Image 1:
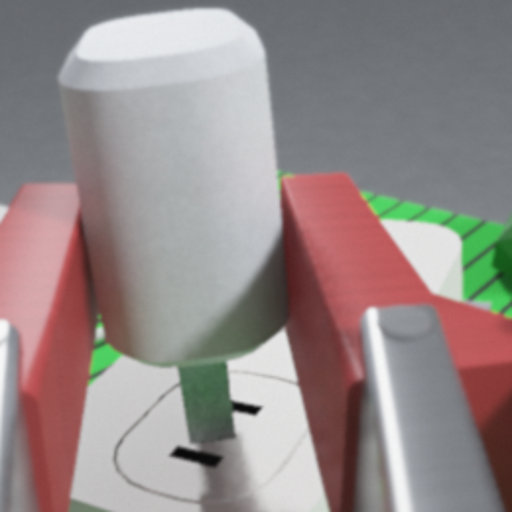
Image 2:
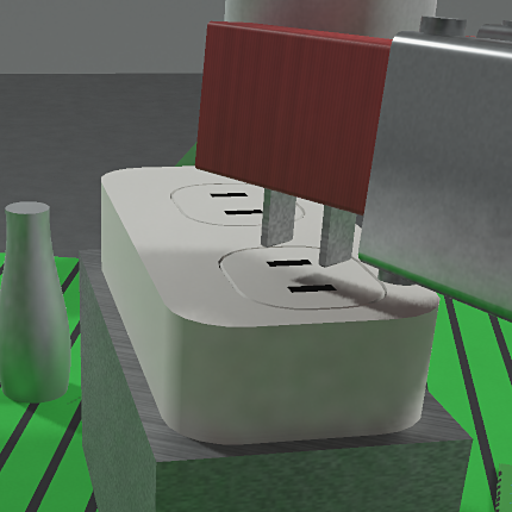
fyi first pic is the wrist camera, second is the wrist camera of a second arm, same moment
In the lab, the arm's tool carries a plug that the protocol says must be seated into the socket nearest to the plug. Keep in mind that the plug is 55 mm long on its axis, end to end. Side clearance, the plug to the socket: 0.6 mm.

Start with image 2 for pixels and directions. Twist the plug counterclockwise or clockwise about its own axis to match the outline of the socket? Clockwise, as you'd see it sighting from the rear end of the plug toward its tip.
Clockwise
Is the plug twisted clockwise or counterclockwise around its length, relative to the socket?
Counterclockwise
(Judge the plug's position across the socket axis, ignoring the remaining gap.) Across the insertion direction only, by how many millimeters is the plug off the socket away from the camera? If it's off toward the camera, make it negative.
-1.1 mm
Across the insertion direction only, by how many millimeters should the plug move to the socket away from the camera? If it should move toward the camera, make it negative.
+1.1 mm
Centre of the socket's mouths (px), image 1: (217, 430)
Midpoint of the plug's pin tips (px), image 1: (211, 413)
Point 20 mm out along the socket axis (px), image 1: (201, 314)
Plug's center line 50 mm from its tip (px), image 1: (163, 71)
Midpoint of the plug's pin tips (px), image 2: (304, 253)
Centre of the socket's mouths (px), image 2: (300, 275)
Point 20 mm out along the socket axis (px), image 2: (311, 153)
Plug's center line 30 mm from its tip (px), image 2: (322, 59)
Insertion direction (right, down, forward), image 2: [-0.01, 0.87, 0.49]
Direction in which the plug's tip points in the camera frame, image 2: [-0.01, 0.87, 0.49]
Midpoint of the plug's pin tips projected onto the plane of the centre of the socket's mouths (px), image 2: (302, 277)
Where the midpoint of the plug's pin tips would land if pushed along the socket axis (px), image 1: (214, 435)
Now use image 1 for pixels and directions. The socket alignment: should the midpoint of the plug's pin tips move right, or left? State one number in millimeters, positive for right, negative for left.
0.5
